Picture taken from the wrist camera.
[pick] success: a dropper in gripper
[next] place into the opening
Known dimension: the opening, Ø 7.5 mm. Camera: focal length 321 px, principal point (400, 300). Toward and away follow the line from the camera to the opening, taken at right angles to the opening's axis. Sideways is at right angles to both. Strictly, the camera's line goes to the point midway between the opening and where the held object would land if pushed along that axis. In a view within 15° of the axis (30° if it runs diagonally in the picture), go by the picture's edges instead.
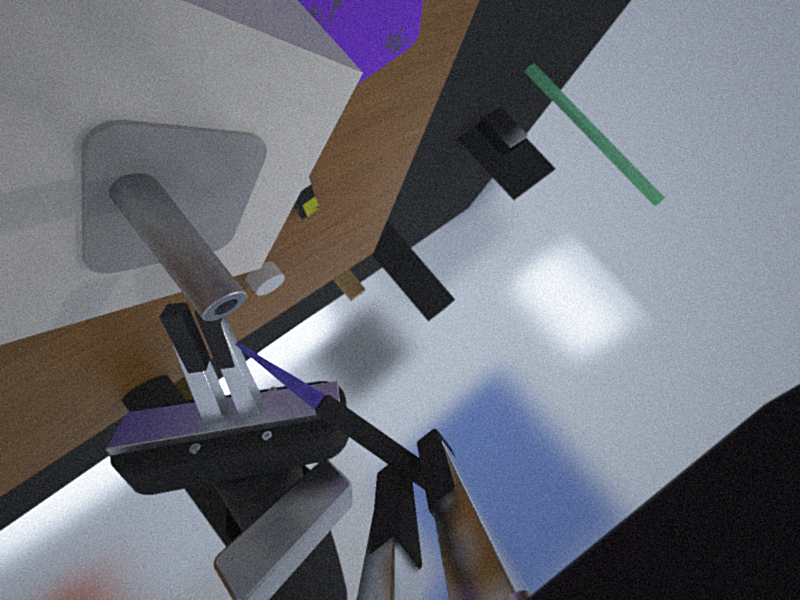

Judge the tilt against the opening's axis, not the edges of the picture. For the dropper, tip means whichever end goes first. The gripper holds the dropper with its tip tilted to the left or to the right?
The tip is tilted to the left.
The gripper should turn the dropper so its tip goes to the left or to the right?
So the tip goes to the right.
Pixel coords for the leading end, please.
(236, 343)
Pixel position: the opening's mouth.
(226, 307)
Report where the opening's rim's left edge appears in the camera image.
(214, 314)
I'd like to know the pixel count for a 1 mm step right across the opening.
3.7
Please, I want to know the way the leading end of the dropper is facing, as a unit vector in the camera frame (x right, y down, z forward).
[-0.81, -0.58, -0.02]
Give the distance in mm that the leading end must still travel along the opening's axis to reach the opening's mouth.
10.7 mm
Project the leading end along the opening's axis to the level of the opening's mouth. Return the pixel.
(215, 315)
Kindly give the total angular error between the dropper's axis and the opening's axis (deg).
16 deg
